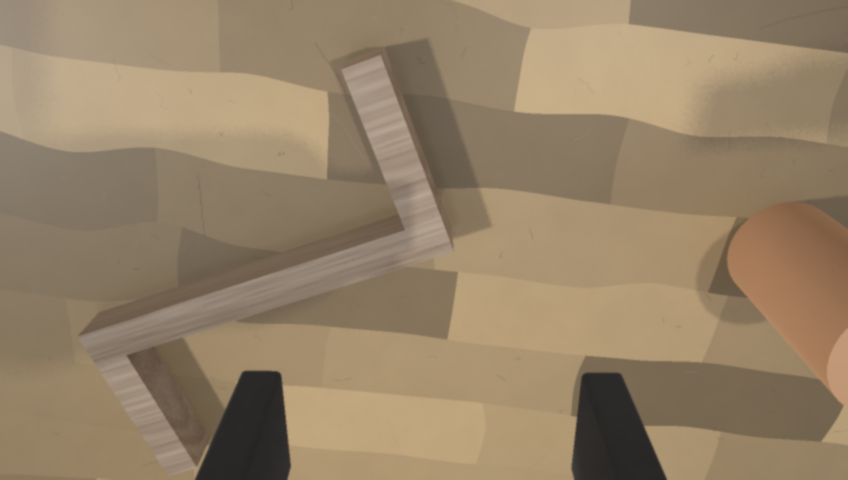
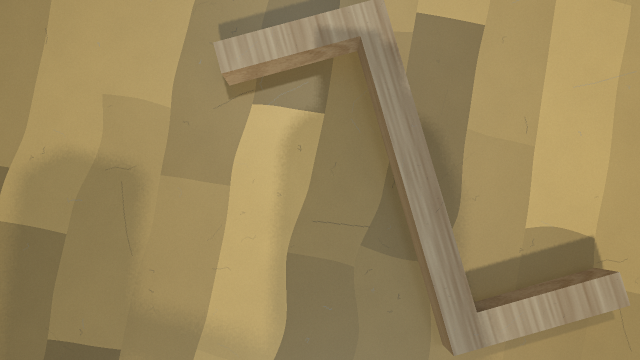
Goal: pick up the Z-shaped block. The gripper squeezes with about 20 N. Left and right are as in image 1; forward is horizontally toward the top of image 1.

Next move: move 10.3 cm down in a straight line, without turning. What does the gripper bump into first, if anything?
Nothing
